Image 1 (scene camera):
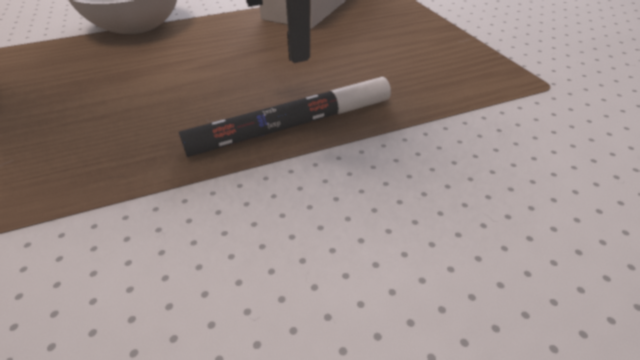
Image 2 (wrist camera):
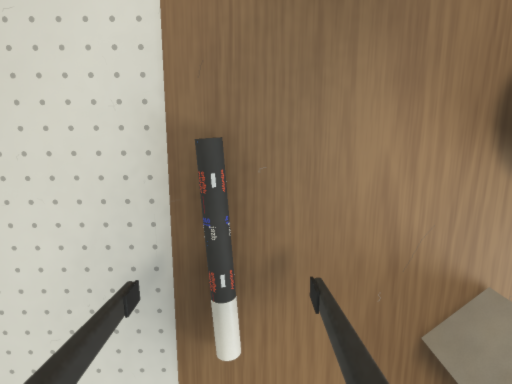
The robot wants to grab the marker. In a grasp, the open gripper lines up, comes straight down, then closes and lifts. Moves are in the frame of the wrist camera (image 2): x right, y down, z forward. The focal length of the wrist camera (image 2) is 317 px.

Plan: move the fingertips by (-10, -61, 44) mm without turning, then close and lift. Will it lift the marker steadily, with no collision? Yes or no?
Yes
